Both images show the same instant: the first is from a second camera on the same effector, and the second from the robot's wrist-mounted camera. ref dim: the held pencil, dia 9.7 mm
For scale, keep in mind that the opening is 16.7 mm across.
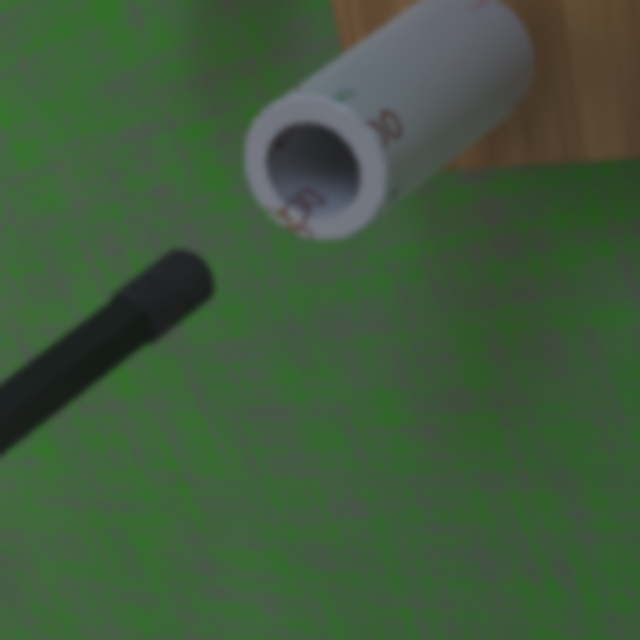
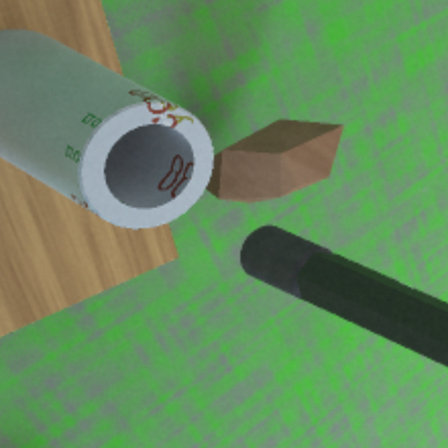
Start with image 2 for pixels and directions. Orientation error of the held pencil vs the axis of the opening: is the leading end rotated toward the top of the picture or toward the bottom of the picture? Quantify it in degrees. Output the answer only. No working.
4° down
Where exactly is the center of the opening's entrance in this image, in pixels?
(150, 167)
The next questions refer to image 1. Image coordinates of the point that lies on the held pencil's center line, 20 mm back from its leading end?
(99, 344)
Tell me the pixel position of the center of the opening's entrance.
(311, 170)
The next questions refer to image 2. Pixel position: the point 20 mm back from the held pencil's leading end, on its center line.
(347, 289)
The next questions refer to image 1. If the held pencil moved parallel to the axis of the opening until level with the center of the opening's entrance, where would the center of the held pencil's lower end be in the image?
(333, 168)
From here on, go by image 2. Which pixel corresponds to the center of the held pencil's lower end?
(260, 249)
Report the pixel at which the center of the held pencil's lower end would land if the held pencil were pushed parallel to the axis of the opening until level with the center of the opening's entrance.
(131, 175)
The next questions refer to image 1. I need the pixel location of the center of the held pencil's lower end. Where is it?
(192, 273)
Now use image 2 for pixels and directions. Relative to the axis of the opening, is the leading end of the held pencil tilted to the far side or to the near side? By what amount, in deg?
0°
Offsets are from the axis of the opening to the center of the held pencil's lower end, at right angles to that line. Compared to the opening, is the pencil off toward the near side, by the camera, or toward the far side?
Toward the near side, 2.2 mm.
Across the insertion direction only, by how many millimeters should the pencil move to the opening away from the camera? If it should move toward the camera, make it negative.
+2.2 mm
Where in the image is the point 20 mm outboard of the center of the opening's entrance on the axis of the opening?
(223, 208)
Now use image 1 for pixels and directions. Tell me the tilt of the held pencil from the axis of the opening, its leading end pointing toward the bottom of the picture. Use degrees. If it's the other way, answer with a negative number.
-1
